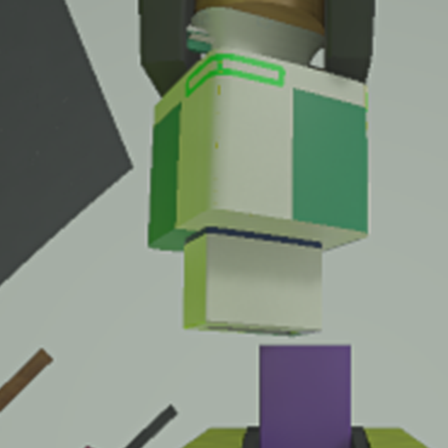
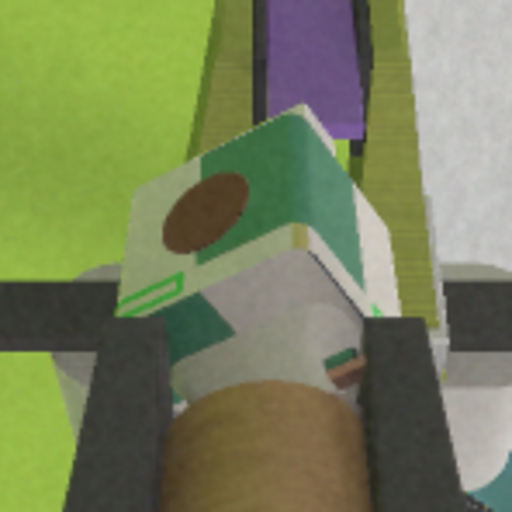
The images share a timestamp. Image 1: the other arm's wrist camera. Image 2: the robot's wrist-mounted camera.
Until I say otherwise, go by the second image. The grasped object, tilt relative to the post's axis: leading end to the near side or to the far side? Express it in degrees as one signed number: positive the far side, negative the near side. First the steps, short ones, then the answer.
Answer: Leading end at (261, 151)
50 mm back along its center line: (264, 459)
If it were straight, that would be at (260, 491)
The difference has a component of 28.8 px to the near side
At about 5.2 px/mm, that's 28.8 / 5.2 = 5.5 mm
Its rear end leans asin(5.5 / 50) = 6° that way, so its leading end points to the far side
Final answer: 6
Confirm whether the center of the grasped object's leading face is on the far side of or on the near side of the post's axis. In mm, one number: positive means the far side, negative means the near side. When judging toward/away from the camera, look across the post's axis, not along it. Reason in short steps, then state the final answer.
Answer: The second image: leading end at (261, 151), post at (315, 131)
The first image: leading end at (252, 330), post at (305, 343)
Let g be the gap along the axis, d the offset away from the second image's camera, and s the offset to the right in the second image
s ≈ -7.6 mm
In the second image it looks 2.3 mm out along the axis: 0.69 g + 0.72 d + 0.03 s = 2.3
In the first image it looks 2.0 mm out along the axis: 1.0 g = 2.0
Solving: g = 2.0 mm, d = 1.6 mm
Final answer: 1.6
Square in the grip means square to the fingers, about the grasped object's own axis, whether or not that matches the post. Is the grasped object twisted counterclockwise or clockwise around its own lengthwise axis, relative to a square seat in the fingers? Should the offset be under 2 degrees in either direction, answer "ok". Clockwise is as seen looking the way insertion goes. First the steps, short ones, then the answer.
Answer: Across its leading end, its midline runs from (204, 179) to (320, 122)
Square in the fingers, that would run from (193, 151) to (329, 151)
So it's rolled about 32° counterclockwise
Final answer: counterclockwise
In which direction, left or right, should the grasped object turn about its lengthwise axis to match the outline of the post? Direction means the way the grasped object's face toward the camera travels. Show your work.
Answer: Across its leading end, its midline runs from (204, 179) to (320, 122)
Matched to the post, that would run from (193, 151) to (329, 151)
So it's rolled about 32° left
Final answer: right
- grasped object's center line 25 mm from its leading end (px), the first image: (255, 167)
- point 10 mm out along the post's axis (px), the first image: (305, 276)
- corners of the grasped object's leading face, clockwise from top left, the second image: (187, 159), (304, 100), (335, 143), (220, 199)
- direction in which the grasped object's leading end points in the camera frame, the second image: [-0.01, -0.54, 0.84]
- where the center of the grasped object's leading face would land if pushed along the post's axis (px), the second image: (261, 141)
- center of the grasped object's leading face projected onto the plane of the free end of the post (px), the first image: (252, 344)
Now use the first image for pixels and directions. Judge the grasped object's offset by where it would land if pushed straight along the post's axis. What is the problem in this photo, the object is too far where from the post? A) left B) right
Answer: A
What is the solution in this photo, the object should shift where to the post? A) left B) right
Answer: B
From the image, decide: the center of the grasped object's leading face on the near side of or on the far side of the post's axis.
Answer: near side
